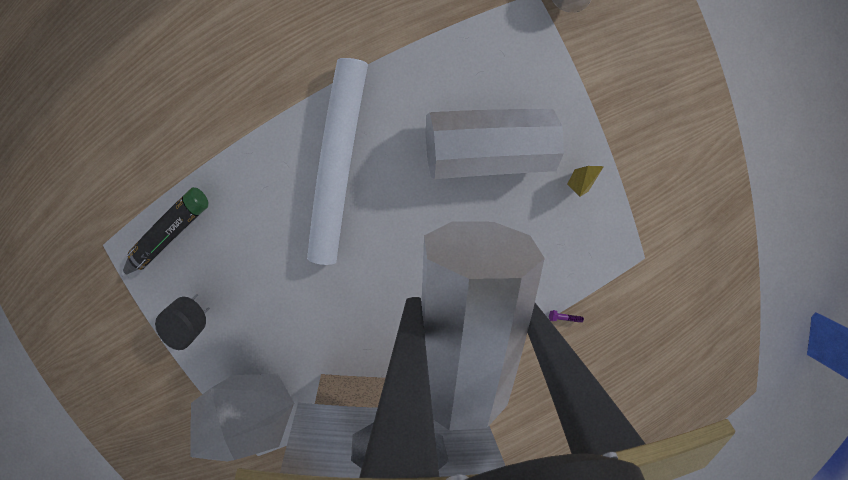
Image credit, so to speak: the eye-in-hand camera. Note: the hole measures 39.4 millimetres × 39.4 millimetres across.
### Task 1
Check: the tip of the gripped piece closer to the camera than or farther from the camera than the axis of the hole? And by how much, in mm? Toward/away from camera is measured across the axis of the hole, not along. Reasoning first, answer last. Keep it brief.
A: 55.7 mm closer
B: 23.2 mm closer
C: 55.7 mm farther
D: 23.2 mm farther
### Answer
Leading end at (462, 394), hole at (399, 448)
Gap along the axis ≈ 16.3 mm
Pushed straight in, it lands at (457, 422)
Its miss has a component of 33.4 px farther from the camera
Scale that way ≈ 1.44 px/mm
Offset = 33.4 / 1.44 = 23.2 mm
Answer: D
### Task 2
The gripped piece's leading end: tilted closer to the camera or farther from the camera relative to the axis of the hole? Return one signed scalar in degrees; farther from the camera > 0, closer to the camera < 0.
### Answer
15
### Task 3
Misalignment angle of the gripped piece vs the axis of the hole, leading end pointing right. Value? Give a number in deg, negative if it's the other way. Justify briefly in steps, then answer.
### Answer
Leading end at (462, 394)
50 mm back along its center line: (475, 307)
If it were straight, that would be at (478, 290)
The difference has a component of 3.8 px left
At about 2.62 px/mm, that's 3.8 / 2.62 = 1.5 mm
Its back end leans asin(1.5 / 50) = 2° that way, so its leading end points right
Answer: 2
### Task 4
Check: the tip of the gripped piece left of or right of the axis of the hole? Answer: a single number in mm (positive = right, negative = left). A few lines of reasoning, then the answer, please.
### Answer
Leading end at (462, 394), hole at (399, 448)
Gap along the axis ≈ 16.3 mm
Pushed straight in, it lands at (457, 422)
Its miss has a component of 54.0 px right
Scale that way ≈ 2.28 px/mm
Offset = 54.0 / 2.28 = 23.7 mm
Answer: 23.7
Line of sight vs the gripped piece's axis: 40°
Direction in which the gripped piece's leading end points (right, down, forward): [-0.03, 0.88, 0.47]
